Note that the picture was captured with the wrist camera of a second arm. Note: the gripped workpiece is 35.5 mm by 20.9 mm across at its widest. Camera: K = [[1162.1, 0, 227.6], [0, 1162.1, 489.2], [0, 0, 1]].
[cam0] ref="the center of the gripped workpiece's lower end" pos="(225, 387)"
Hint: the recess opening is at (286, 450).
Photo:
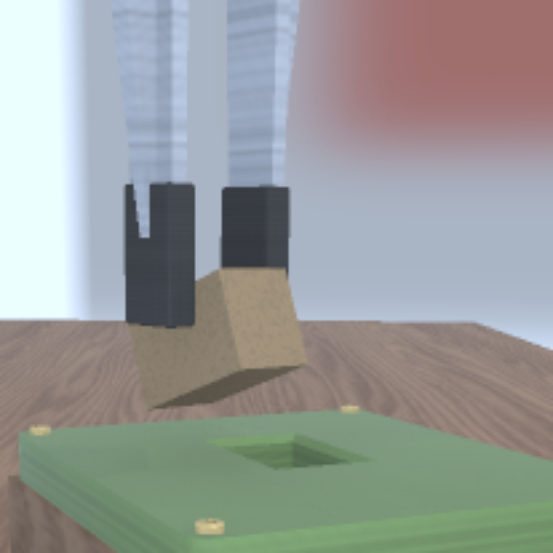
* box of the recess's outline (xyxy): [214, 435, 365, 467]
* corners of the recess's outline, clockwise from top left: (214, 440), (292, 435), (365, 459), (279, 467)
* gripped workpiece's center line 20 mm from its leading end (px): (206, 306)
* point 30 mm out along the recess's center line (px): (288, 330)
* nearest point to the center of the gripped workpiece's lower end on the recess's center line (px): (287, 380)
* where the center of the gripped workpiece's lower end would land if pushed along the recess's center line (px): (225, 460)

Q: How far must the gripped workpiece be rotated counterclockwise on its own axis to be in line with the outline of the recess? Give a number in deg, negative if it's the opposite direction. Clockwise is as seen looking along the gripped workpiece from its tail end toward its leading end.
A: -18

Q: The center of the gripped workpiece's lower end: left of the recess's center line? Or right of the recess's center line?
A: left

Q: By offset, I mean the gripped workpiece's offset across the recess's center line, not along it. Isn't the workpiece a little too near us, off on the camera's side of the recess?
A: Yes

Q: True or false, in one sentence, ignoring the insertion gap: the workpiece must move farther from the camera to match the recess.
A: True, it must move farther from the camera.

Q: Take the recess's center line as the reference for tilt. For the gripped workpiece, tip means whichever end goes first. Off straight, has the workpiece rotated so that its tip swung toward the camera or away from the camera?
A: Toward the camera

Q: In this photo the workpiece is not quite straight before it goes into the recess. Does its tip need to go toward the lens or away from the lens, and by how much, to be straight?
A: Away from the lens, 16°

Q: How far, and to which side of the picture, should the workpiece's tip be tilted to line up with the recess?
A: 14° to the left

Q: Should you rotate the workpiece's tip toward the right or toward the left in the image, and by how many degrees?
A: Toward the left, 14°
